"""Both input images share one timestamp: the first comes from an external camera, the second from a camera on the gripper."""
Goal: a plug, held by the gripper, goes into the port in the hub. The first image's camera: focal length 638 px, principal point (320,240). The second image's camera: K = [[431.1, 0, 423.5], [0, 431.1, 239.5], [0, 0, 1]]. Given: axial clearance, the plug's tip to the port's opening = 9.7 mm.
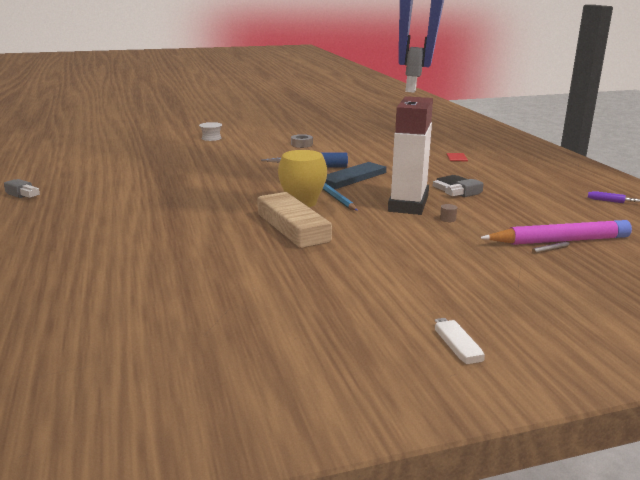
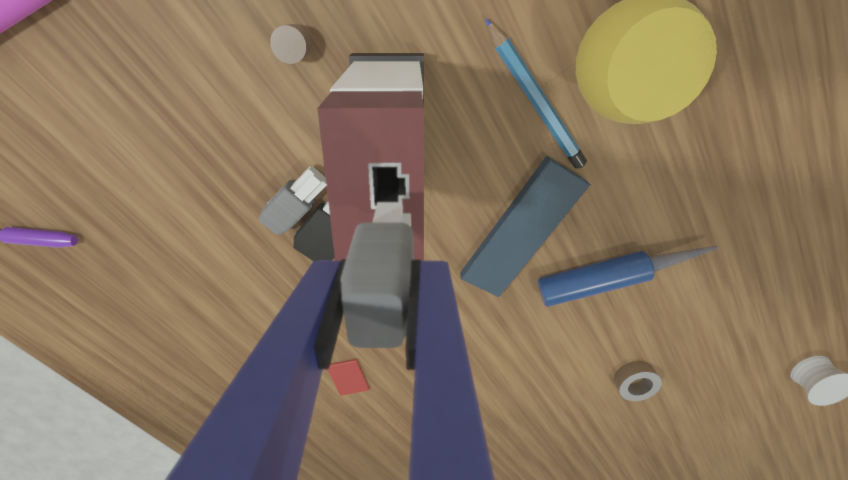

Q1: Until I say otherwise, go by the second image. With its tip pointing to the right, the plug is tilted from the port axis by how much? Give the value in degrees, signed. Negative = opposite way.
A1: 2.3
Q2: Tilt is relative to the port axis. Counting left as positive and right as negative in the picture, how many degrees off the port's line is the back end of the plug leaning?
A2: 2.3°
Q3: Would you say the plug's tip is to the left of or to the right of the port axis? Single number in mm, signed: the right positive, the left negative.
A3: 2.5
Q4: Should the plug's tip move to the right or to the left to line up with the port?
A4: left
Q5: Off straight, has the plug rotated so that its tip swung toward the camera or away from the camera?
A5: Toward the camera
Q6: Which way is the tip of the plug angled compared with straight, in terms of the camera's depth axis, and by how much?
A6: Toward the camera, 3.0°
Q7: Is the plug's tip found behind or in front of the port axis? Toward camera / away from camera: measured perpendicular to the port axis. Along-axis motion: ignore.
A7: behind
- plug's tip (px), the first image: (411,91)
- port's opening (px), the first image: (411,103)
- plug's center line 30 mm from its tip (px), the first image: (415,58)
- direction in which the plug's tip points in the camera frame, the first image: [-0.07, 0.93, 0.37]
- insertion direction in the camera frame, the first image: [-0.01, 0.92, 0.40]
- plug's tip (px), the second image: (390,221)
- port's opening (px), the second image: (385,186)
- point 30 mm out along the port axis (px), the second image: (379,237)
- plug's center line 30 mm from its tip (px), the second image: (379,290)
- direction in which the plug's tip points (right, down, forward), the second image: [0.02, -0.53, 0.85]
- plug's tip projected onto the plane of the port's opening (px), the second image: (392,206)
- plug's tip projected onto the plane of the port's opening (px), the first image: (410,101)
